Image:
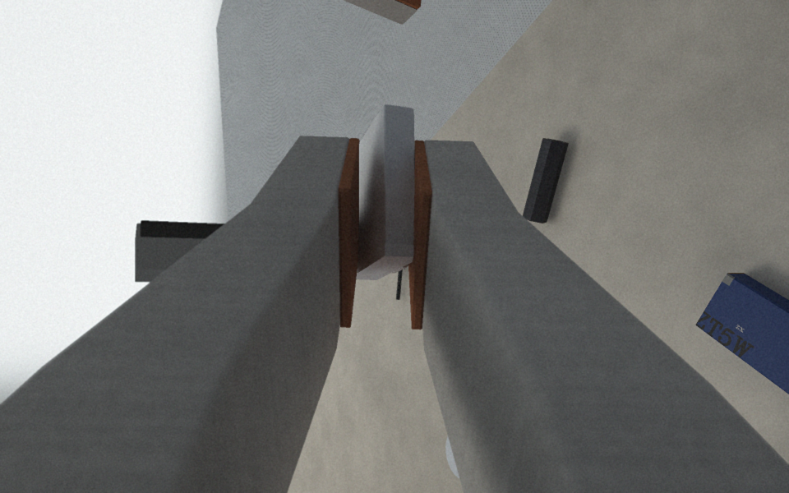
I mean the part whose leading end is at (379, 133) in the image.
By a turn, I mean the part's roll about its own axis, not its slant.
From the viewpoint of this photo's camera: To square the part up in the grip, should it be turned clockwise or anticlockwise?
Anticlockwise
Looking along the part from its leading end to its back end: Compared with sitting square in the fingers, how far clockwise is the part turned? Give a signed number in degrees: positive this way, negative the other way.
-16
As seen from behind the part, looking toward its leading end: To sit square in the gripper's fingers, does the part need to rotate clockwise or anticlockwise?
Anticlockwise
